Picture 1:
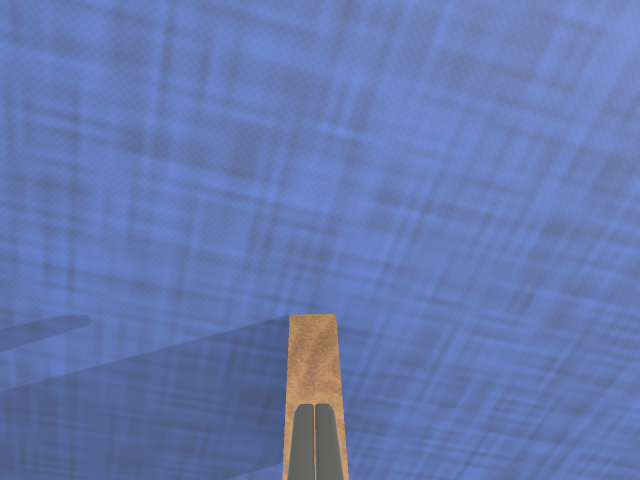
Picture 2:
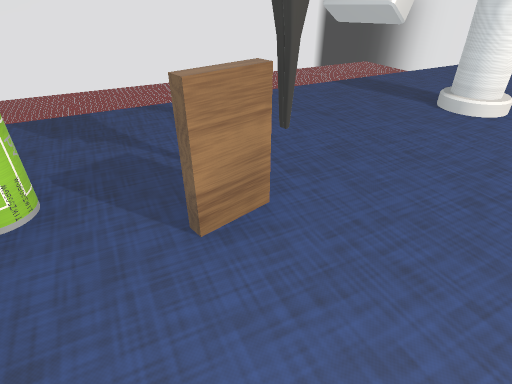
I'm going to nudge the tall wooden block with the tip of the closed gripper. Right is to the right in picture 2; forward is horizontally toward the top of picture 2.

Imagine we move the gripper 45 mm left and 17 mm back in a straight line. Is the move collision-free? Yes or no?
No
